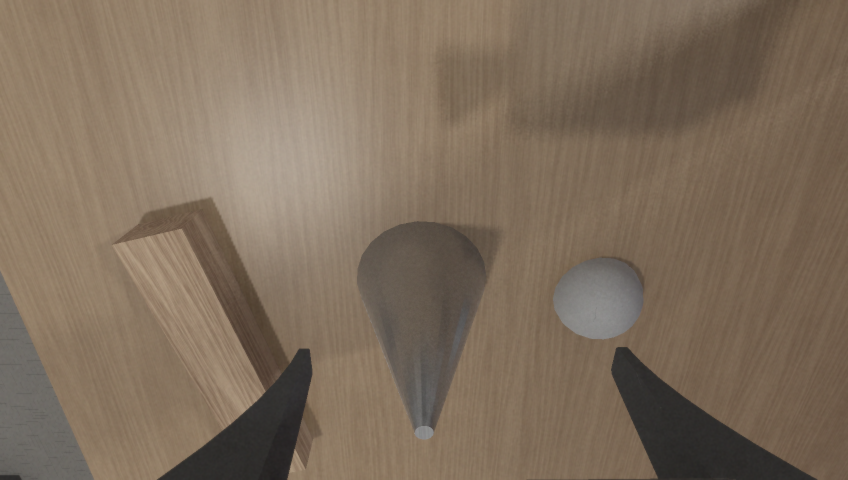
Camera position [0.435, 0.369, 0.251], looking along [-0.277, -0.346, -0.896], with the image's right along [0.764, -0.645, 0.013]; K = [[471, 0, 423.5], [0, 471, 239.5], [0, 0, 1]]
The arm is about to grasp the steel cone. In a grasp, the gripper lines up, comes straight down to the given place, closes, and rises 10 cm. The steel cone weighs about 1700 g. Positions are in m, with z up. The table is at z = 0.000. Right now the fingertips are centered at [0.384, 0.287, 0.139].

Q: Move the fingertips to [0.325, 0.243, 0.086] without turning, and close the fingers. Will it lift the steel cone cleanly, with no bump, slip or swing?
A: No
